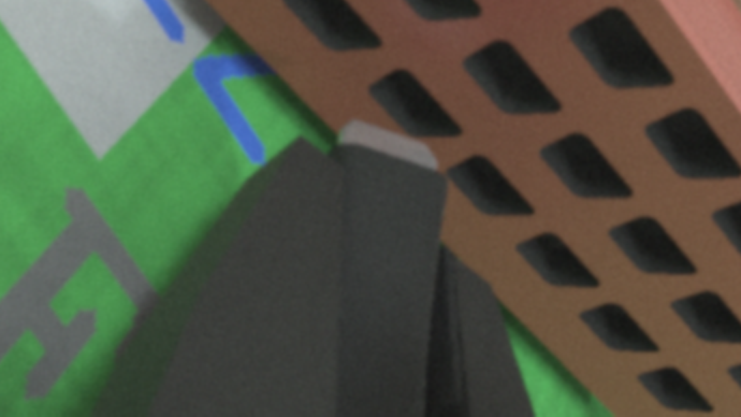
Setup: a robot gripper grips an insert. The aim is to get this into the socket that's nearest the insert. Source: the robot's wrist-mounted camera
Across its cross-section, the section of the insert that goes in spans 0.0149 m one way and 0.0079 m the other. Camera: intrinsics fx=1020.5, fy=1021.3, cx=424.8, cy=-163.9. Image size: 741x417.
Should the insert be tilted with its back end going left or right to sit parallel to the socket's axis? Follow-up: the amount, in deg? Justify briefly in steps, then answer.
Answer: Leading end at (381, 144)
30 mm back along its center line: (360, 346)
If it were straight, that would be at (316, 348)
The difference has a component of 42.1 px right
At about 8.27 px/mm, that's 42.1 / 8.27 = 5.1 mm
Its back end leans asin(5.1 / 30) = 10° that way, so its leading end points left
Answer: left, 10°
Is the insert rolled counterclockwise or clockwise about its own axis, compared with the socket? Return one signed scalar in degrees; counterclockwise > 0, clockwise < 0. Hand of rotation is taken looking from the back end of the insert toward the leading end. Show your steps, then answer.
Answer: Across its leading end, its midline runs from (343, 131) to (418, 157)
Matched to the socket, that would run from (356, 121) to (405, 167)
So it's rolled about 30° counterclockwise
Answer: 30
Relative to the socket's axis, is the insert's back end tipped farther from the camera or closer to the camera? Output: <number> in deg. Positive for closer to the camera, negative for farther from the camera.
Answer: 6
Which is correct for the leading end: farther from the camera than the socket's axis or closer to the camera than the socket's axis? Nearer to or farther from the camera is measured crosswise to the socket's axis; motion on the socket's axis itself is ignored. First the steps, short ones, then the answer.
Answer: Leading end at (381, 144), socket at (412, 107)
Gap along the axis ≈ 10.4 mm
Pushed straight in, it lands at (399, 87)
Its miss has a component of 14.7 px closer to the camera
Scale that way ≈ 3.96 px/mm
Offset = 14.7 / 3.96 = 3.7 mm
Answer: closer
